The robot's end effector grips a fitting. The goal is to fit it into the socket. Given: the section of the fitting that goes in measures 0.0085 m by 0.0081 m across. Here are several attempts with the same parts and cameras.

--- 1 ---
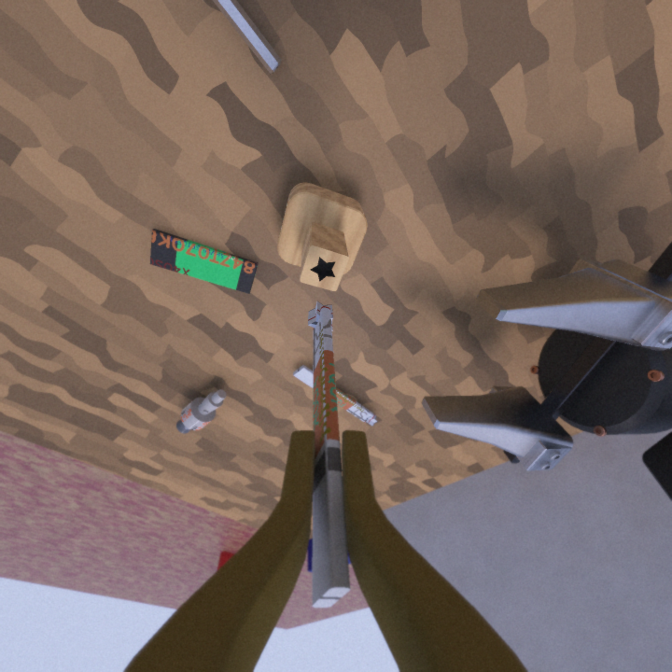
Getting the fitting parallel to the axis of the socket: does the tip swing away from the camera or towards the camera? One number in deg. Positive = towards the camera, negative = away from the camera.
0.0
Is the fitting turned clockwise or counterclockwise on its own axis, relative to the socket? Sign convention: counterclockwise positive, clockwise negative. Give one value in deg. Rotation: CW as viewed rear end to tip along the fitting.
0.1
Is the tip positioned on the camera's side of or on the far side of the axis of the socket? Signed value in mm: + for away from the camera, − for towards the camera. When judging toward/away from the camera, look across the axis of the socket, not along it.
4.3
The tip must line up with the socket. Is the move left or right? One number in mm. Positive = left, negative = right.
-1.6
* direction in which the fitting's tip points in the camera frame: [-0.05, -0.62, 0.78]

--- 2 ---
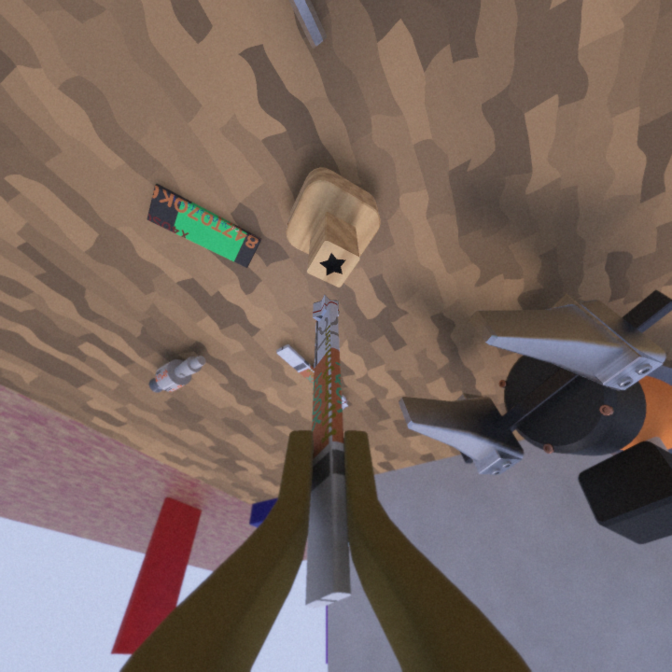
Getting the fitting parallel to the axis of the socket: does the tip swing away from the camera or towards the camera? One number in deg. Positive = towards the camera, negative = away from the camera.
2.9
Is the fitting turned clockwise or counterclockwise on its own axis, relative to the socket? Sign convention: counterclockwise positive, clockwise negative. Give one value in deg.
-0.3
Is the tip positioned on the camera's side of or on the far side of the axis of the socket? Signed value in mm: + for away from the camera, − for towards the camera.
0.8
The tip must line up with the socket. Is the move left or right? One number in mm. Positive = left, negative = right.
-2.4
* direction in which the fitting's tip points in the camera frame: [-0.02, -0.65, 0.76]
